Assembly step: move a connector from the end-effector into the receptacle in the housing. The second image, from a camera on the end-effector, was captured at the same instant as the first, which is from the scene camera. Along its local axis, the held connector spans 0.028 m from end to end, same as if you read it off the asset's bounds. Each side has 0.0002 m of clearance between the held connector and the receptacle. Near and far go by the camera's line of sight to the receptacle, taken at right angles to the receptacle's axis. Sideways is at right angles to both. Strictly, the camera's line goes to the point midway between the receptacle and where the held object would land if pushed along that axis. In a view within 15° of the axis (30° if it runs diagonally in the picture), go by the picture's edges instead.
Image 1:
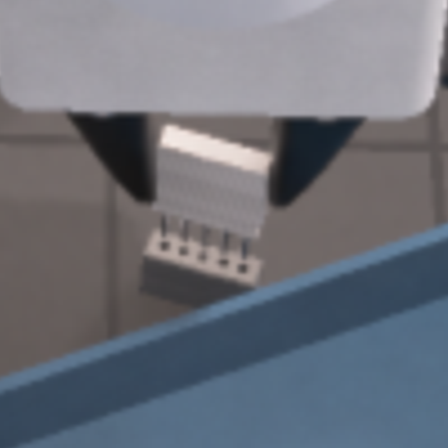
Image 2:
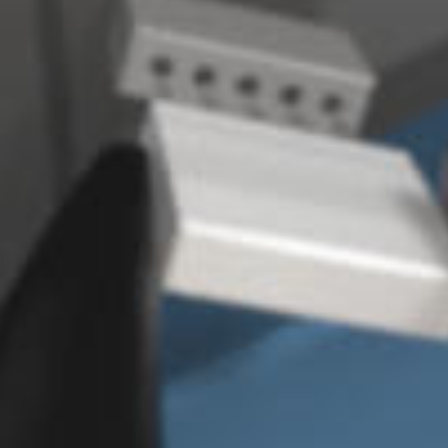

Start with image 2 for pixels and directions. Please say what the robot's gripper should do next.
It's lined up and straight, so slide it straight in.
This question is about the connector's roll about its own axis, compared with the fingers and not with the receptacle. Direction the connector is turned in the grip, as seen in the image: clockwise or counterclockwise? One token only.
clockwise
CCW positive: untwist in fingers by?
+15.7°
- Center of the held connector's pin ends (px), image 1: (203, 245)
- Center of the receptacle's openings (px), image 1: (203, 256)
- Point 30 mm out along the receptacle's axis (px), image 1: (216, 153)
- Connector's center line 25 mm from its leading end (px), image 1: (214, 159)
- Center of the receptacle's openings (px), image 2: (248, 88)
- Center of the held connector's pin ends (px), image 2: (252, 105)
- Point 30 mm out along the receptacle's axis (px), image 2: (322, 276)
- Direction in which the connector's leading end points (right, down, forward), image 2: [-0.07, -0.34, 0.94]
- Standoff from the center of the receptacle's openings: 3.5 mm
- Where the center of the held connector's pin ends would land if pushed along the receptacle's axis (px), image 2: (245, 88)
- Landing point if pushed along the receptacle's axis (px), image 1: (202, 257)
